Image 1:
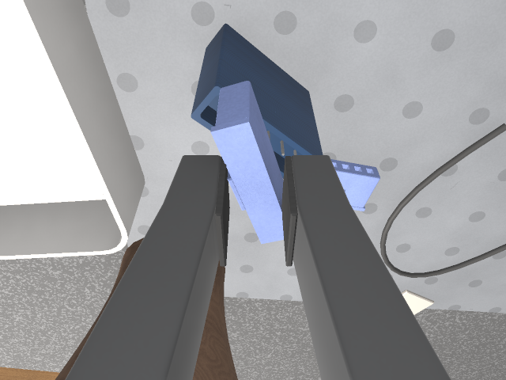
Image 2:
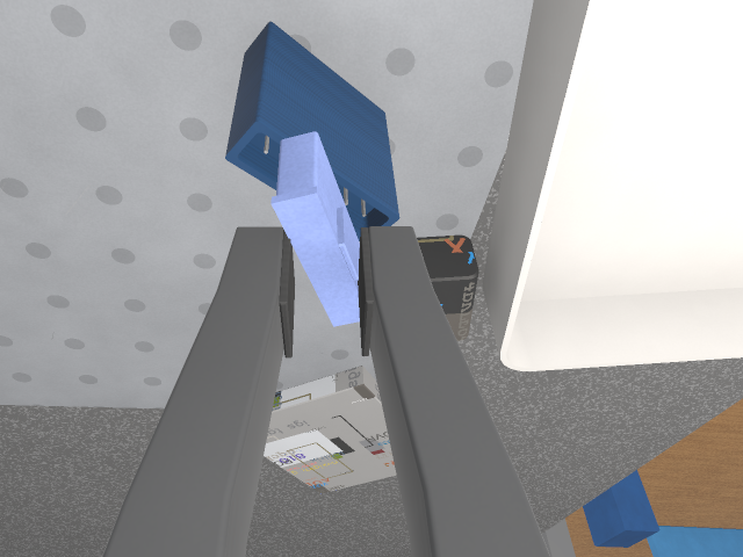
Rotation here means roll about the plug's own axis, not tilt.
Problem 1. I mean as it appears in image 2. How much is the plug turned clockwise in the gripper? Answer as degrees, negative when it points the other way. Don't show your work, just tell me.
-17
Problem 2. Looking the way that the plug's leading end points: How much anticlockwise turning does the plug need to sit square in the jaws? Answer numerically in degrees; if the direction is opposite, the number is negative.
-17
